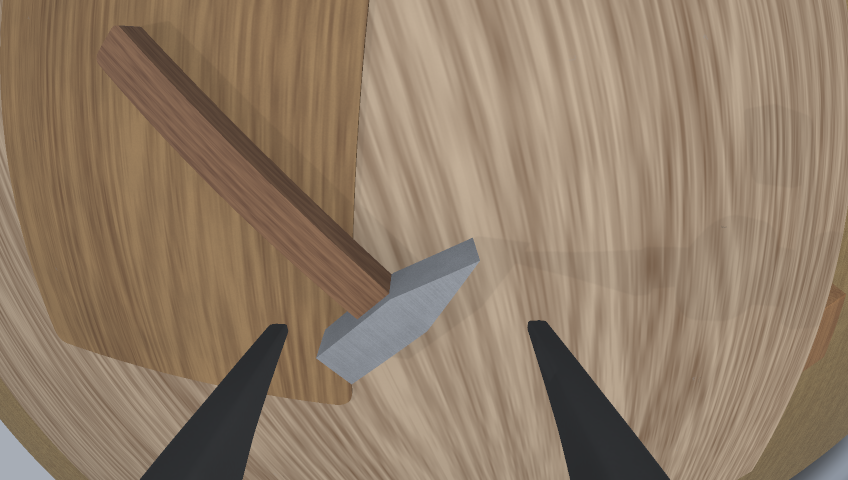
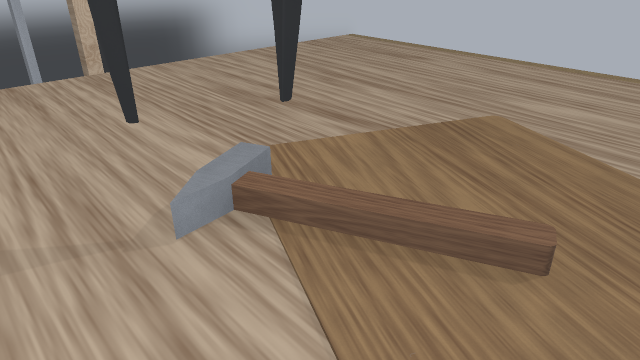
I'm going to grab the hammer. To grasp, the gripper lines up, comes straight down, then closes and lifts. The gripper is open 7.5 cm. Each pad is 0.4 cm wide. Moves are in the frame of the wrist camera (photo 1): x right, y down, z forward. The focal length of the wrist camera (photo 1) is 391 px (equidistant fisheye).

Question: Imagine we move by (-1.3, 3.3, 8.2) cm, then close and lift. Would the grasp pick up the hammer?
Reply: No
